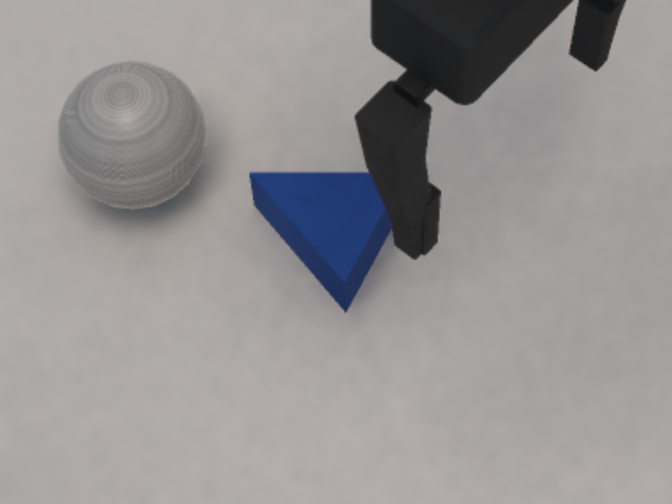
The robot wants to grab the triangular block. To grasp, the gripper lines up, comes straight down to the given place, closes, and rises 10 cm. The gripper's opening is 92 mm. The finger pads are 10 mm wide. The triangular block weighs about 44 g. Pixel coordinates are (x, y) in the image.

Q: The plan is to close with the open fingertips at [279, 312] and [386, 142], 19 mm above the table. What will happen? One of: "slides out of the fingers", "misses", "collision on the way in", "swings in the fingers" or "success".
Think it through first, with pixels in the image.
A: Way in: clear.
The fingers overlap it by 10 mm from their tips.
Width at the pads: 44 mm
Once gripped, the pads press on it about 25° from head-on.
Weight: about 44 g
Center of mass: [333, 224], 2 mm horizontally from the middle of where it's gripped
The pads can hold that.
Answer: success
